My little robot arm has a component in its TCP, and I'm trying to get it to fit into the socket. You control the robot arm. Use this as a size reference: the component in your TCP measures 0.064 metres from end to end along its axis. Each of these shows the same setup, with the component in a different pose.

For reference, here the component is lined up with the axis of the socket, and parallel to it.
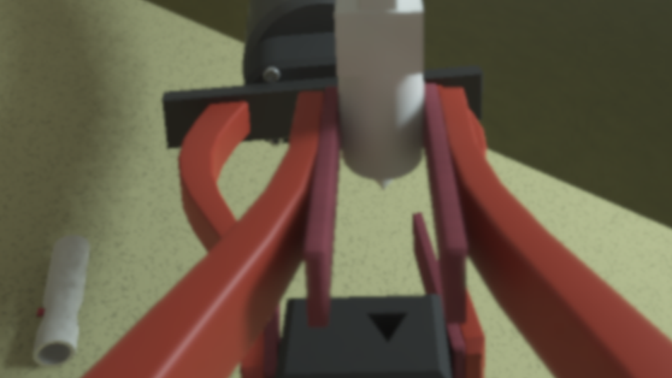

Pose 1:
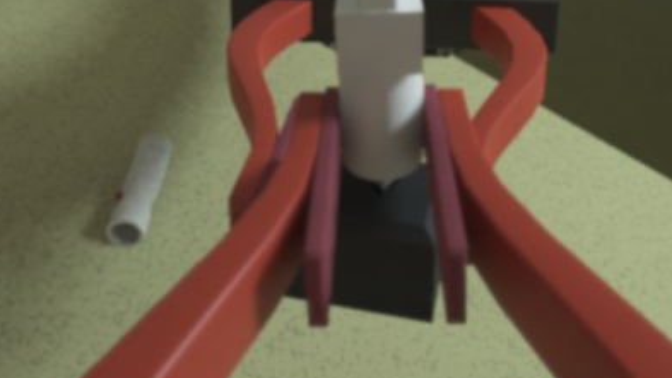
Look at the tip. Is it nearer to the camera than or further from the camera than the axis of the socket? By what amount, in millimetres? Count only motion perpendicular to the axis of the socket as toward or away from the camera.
0.0 mm
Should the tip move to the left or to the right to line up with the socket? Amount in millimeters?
0.0 mm

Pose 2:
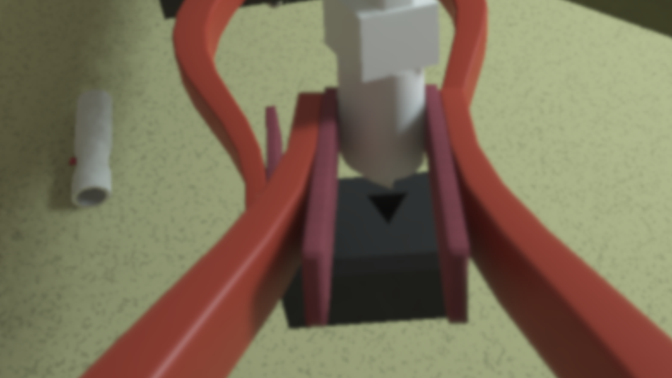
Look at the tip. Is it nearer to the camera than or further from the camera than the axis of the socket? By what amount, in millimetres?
nearer, 2.7 mm

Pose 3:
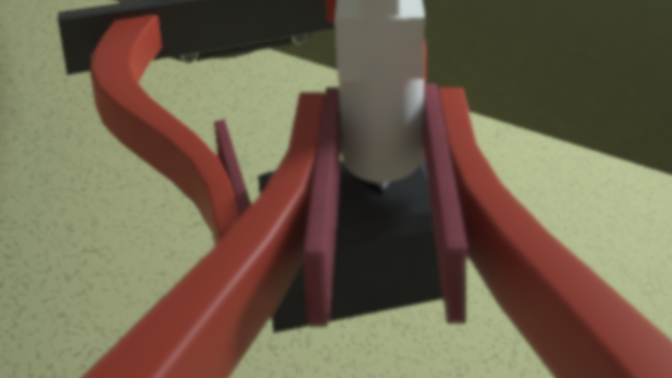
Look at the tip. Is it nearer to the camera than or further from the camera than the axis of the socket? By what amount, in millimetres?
further, 0.3 mm
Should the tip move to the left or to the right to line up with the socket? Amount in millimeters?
left, 1.4 mm

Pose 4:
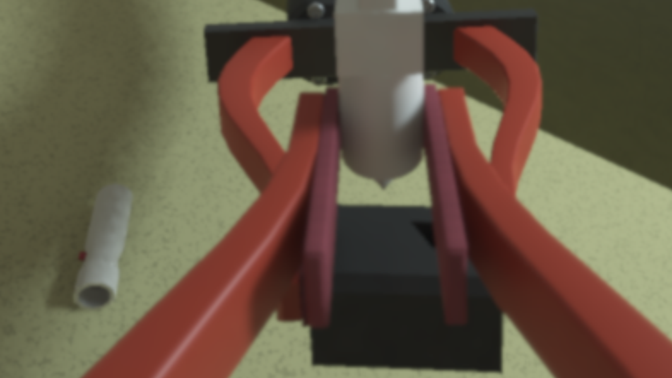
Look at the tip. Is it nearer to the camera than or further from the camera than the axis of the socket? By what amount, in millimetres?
further, 3.8 mm
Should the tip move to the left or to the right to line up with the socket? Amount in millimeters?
right, 8.1 mm
